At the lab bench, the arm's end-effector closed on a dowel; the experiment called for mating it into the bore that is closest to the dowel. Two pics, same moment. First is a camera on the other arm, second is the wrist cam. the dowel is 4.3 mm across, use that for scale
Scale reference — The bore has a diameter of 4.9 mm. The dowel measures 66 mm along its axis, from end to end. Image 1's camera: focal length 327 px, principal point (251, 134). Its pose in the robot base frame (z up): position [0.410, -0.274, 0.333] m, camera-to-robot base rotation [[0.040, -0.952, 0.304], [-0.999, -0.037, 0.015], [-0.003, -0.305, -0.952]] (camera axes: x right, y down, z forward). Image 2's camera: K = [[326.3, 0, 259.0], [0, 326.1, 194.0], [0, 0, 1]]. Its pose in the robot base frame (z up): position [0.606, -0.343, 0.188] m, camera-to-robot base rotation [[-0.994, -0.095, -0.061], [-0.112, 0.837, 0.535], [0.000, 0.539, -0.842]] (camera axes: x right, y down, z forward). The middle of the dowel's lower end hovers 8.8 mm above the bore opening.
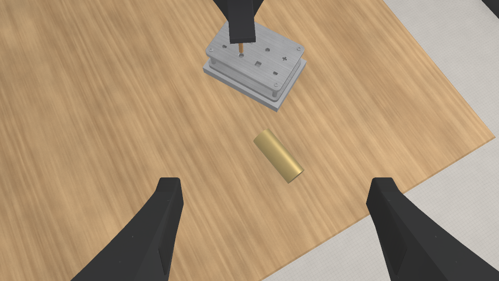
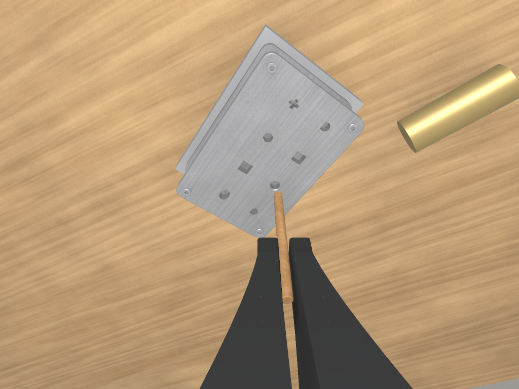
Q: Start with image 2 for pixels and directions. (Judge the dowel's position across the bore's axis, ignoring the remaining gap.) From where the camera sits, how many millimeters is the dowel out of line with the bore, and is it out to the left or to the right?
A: 1.1 mm, to the right
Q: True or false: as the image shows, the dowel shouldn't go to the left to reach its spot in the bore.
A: False
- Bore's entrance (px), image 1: (241, 55)
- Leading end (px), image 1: (241, 51)
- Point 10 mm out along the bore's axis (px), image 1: (240, 49)
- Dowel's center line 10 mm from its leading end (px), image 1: (240, 45)
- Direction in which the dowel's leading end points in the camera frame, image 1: [0.00, 0.30, 0.95]
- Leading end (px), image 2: (277, 194)
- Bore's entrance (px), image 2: (275, 185)
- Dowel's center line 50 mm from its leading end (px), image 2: (284, 266)
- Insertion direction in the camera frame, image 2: [0.00, -0.54, 0.84]
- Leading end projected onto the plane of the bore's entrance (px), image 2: (277, 185)
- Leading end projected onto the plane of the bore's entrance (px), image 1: (241, 56)
